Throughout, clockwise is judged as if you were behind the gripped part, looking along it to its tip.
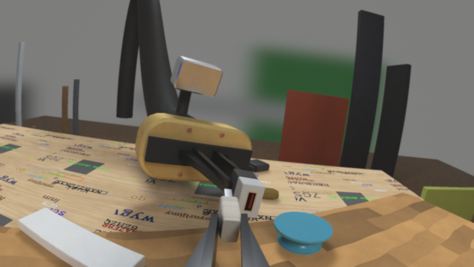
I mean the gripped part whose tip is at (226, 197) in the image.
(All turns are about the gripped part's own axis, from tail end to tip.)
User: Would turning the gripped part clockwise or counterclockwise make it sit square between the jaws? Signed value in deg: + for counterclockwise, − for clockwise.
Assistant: +8
